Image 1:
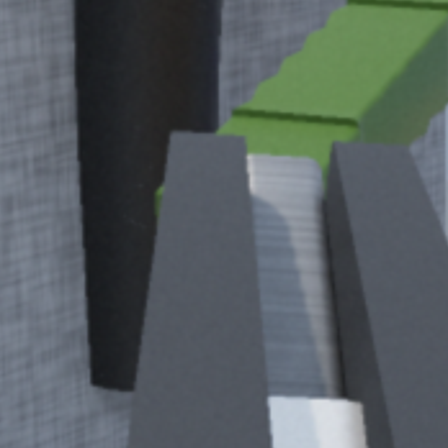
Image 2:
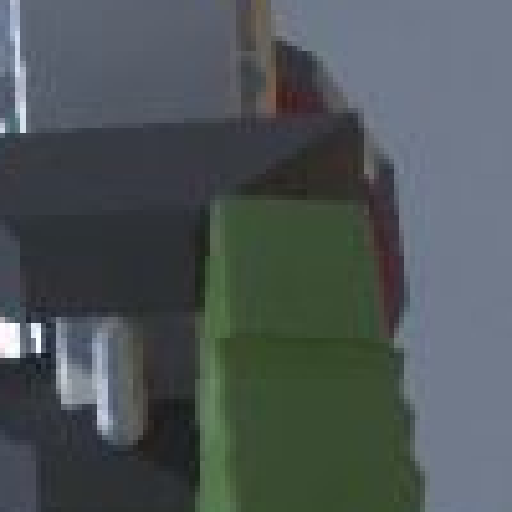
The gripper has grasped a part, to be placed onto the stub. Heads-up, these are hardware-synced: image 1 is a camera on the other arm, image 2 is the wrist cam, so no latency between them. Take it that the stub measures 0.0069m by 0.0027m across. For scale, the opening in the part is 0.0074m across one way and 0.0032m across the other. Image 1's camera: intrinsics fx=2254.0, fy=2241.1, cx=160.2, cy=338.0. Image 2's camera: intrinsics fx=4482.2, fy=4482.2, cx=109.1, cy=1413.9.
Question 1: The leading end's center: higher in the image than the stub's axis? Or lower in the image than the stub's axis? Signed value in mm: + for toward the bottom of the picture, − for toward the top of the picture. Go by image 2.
-4.3
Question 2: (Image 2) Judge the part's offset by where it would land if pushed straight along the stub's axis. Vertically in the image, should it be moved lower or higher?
Lower
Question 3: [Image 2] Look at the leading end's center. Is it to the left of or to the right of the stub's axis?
right
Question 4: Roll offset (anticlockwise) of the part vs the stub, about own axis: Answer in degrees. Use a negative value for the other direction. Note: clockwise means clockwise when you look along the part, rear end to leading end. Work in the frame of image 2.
-8
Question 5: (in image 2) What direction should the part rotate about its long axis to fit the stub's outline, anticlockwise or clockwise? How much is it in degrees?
anticlockwise, 8 degrees
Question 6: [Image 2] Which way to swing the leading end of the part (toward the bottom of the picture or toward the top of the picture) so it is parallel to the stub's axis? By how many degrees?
down, 22 degrees
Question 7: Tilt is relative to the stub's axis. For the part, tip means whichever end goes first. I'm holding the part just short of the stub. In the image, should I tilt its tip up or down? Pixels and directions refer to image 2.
Down
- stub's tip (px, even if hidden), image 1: (278, 167)
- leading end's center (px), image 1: (224, 243)
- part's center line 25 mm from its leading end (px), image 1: (320, 136)
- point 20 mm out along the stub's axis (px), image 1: (271, 69)
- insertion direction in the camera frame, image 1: [-0.01, 0.50, -0.86]
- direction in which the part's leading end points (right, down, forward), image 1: [-0.38, 0.43, -0.82]
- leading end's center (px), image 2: (281, 306)
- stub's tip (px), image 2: (119, 383)
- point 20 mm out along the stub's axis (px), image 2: (113, 404)
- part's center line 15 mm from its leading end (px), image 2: (295, 426)
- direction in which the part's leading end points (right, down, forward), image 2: [-0.02, -0.61, 0.79]
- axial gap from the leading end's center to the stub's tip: 3.6 mm
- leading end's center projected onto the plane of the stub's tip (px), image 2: (280, 304)
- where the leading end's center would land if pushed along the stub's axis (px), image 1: (225, 263)
